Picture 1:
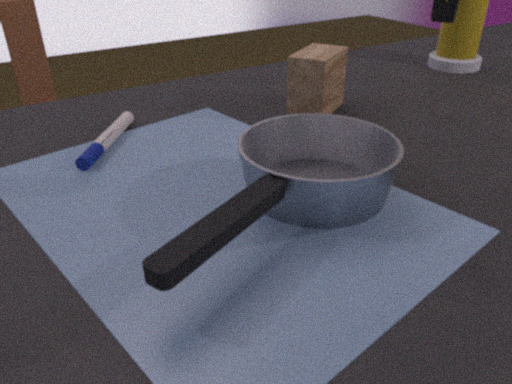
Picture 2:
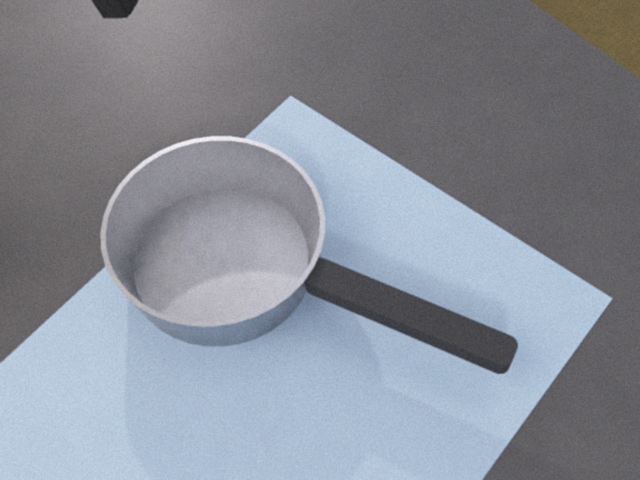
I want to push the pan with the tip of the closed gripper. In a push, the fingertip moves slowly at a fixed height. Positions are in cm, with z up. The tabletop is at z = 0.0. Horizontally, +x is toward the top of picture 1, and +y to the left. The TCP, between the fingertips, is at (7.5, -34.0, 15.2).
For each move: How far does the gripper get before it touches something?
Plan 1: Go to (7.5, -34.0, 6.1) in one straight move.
All the way
